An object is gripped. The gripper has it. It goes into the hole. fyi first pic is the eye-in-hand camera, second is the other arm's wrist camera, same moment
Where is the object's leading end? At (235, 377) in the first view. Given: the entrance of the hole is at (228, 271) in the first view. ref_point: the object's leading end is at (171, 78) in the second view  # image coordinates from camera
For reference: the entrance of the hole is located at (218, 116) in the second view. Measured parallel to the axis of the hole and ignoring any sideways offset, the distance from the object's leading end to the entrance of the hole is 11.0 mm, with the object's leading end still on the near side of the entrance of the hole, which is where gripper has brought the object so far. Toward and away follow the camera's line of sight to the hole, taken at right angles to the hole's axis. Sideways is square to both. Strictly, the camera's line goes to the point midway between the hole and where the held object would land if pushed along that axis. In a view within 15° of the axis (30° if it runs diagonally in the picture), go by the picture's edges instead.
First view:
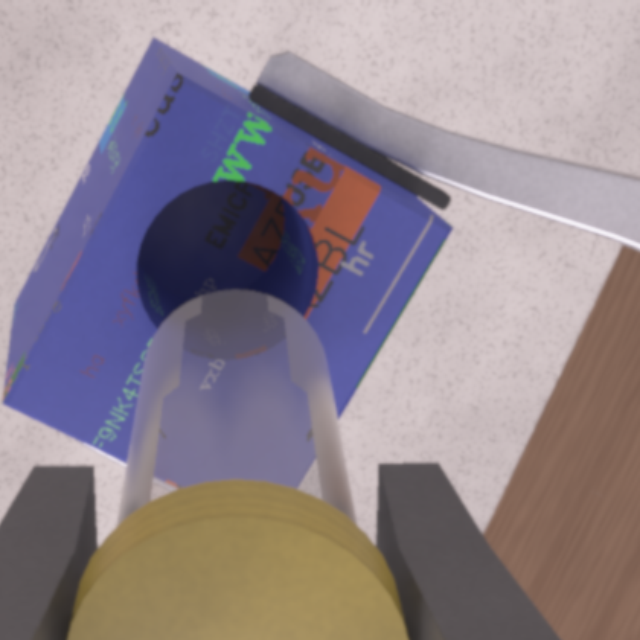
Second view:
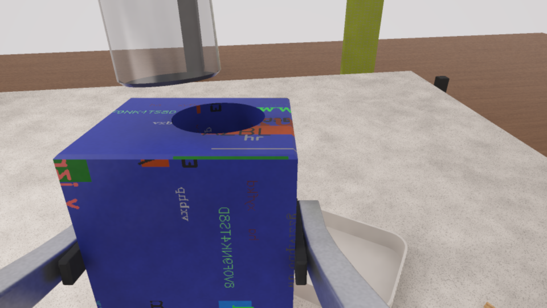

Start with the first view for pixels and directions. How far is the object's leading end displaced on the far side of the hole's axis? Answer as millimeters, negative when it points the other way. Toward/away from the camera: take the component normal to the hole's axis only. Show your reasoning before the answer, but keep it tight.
The first view: tip at (235, 377), hole at (228, 271)
The second view: tip at (171, 78), hole at (218, 116)
Let g be the gap along the axis, d the offset away from the first view's camera, and s the offset to the right in the first view
s ≈ -4.1 mm
In the first view it looks 12.4 mm out along the axis: 0.25 g + 0.97 d + 0.04 s = 12.4
In the second view it looks 9.3 mm out along the axis: 0.95 g - 0.21 d - 0.25 s = 9.3
Solving: g = 10.9 mm, d = 10.1 mm
Final answer: +10.1
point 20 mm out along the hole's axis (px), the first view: (245, 311)
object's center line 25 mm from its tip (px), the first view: (236, 451)
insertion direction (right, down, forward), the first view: [-0.11, -0.34, 0.93]
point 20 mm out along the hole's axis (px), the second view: (213, 35)
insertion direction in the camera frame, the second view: [0.00, 0.90, 0.43]
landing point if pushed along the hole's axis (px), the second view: (177, 123)
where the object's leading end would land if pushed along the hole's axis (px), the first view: (226, 352)
